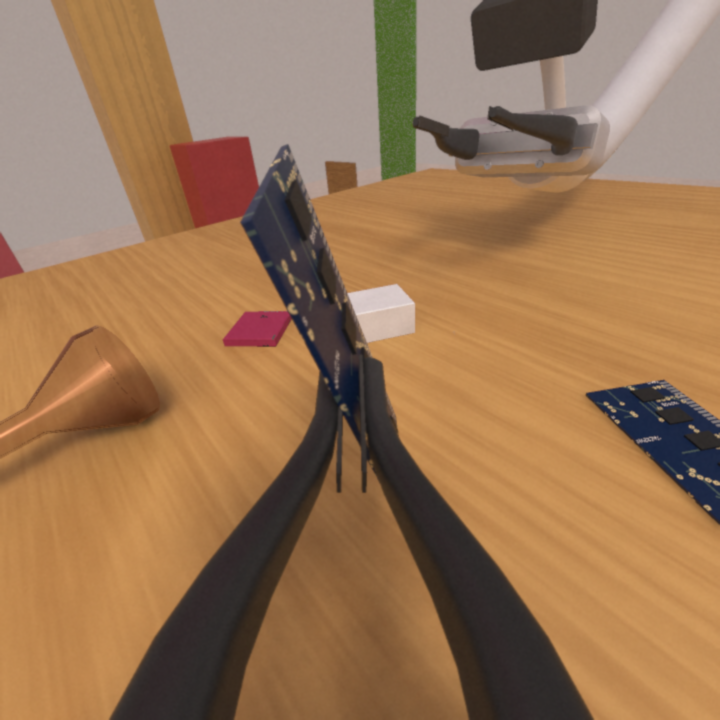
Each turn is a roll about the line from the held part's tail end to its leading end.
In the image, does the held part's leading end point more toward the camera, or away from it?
away

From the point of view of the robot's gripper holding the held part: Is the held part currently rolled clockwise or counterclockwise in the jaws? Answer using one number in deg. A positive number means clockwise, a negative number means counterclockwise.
-19

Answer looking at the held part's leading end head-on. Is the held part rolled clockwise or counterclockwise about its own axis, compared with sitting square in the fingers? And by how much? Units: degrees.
clockwise, 19 degrees

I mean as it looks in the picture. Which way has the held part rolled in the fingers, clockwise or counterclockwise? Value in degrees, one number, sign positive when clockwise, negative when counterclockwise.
-19

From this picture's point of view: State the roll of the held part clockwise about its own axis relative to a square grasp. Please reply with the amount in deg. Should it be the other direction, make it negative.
-19
